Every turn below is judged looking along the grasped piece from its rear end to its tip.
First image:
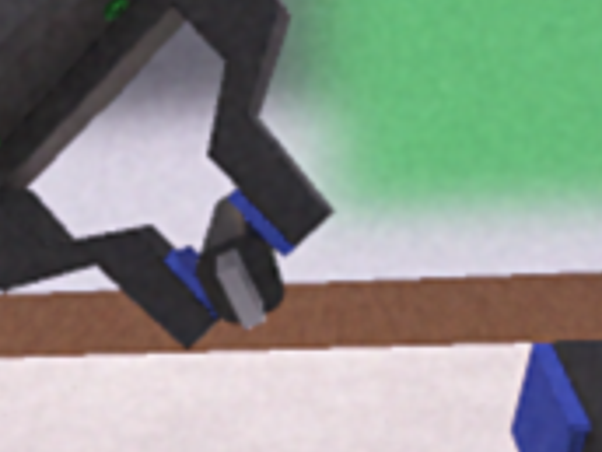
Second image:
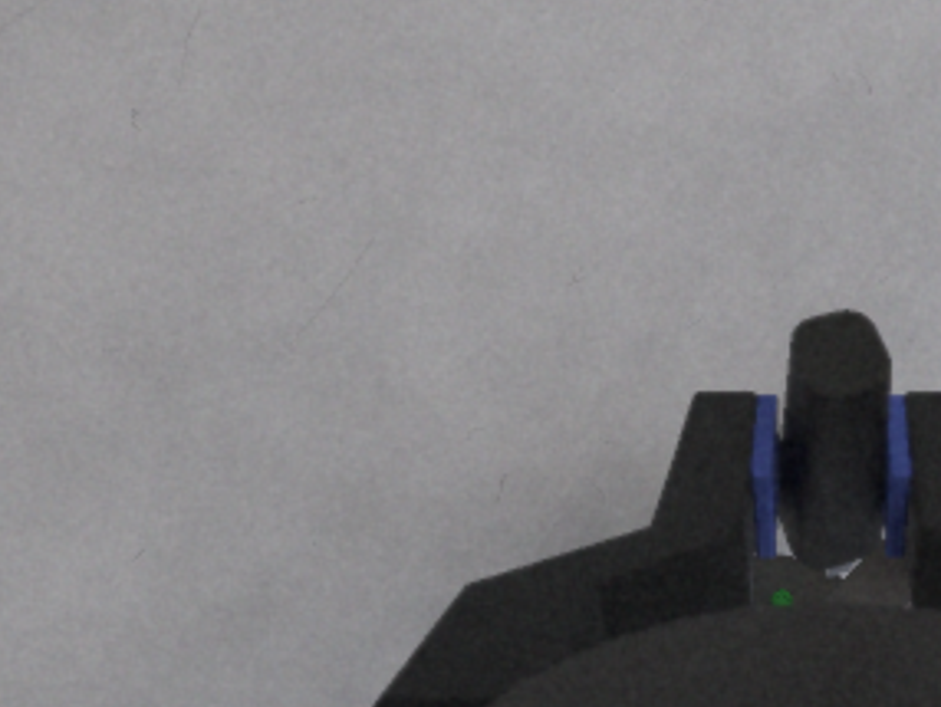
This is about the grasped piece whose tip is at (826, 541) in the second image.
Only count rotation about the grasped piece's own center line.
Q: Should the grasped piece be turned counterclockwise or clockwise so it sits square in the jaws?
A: Clockwise

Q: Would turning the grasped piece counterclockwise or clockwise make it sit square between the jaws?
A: Clockwise
